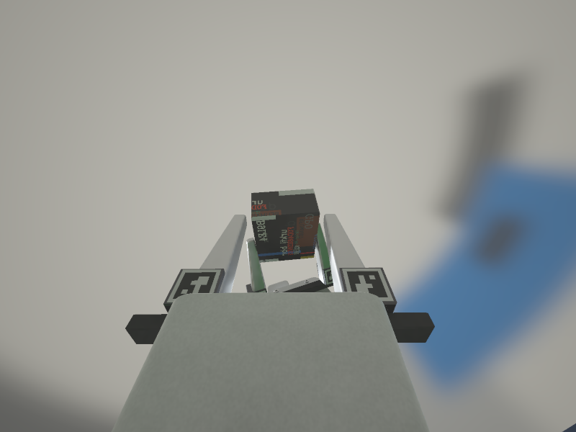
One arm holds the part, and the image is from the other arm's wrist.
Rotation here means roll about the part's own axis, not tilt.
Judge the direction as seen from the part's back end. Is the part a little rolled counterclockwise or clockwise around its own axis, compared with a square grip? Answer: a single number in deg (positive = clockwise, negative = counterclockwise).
-13
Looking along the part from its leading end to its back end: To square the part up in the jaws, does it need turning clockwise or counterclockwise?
counterclockwise
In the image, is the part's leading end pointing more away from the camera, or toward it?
toward
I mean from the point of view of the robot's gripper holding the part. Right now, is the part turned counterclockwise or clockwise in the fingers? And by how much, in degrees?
13° counterclockwise
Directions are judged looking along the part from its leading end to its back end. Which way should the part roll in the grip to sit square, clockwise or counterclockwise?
counterclockwise
